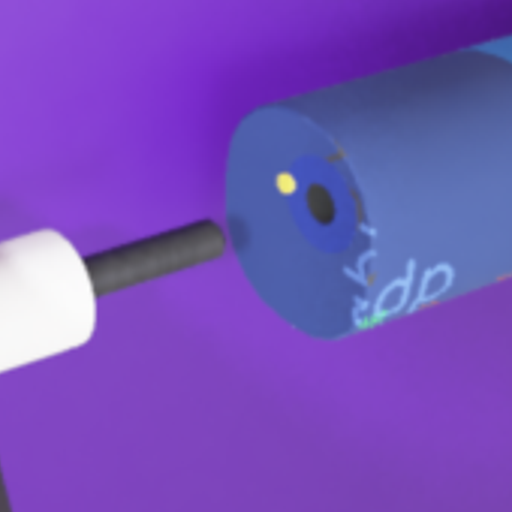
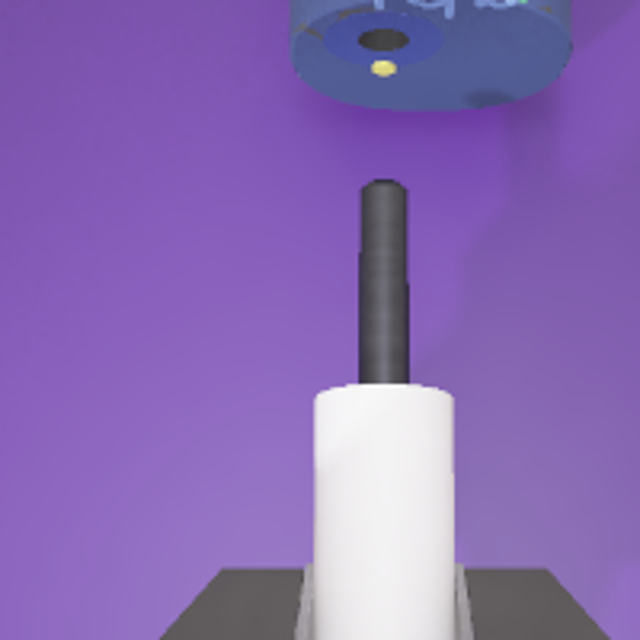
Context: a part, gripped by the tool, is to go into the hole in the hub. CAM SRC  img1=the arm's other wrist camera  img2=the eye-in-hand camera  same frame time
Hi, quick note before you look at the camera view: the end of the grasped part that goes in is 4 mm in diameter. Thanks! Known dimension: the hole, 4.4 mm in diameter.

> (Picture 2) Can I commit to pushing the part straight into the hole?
Yes. It's lined up and straight, so push it straight in.
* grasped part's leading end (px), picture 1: (216, 236)
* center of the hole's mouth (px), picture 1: (320, 203)
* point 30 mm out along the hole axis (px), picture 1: (69, 283)
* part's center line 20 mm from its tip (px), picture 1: (41, 292)
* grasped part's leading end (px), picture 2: (383, 185)
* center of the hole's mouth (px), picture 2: (383, 40)
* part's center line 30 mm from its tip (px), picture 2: (384, 552)
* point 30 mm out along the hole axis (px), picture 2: (383, 387)
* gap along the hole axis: 13 mm
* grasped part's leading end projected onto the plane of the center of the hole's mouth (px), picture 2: (383, 40)
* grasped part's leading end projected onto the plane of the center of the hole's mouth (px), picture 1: (320, 203)
